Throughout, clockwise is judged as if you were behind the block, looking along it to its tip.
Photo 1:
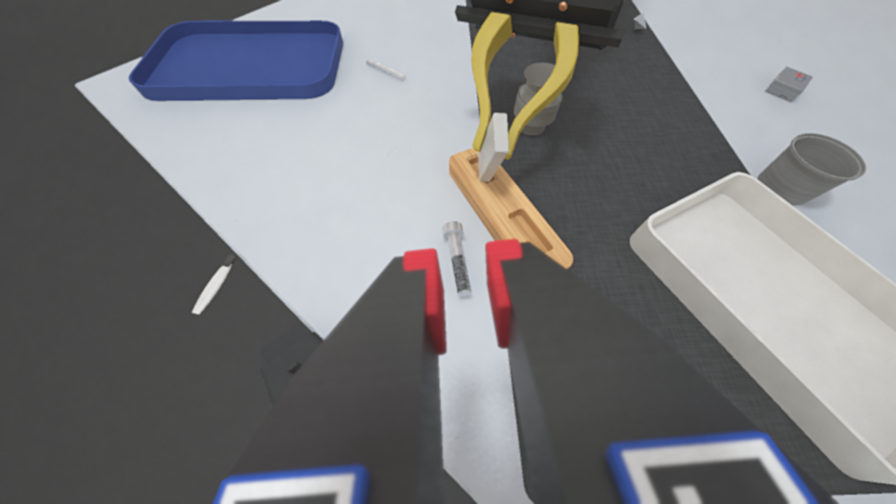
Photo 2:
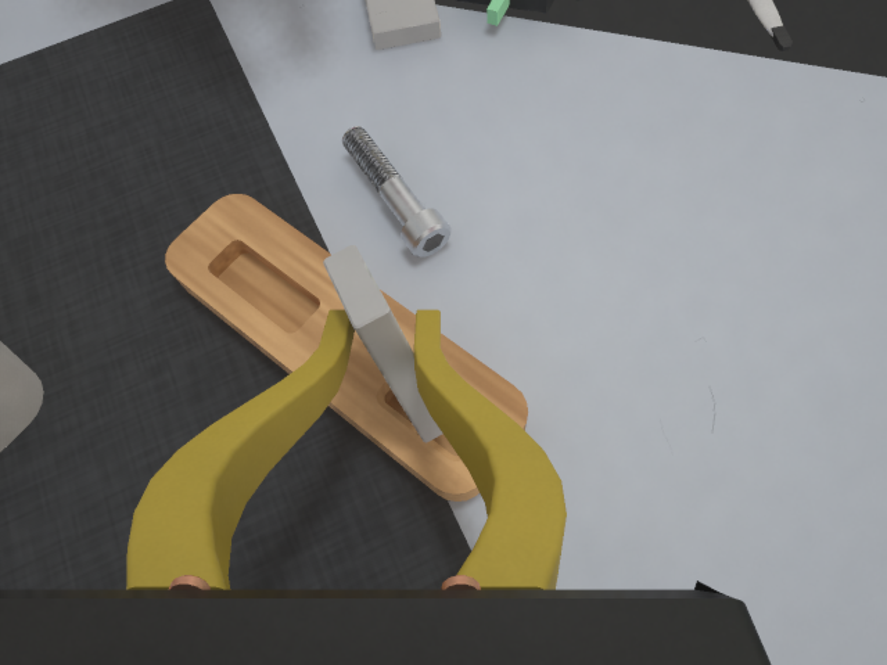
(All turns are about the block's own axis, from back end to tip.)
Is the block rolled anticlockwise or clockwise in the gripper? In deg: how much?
Anticlockwise, 24 deg
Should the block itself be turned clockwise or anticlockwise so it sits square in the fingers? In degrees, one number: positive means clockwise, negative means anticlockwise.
+24
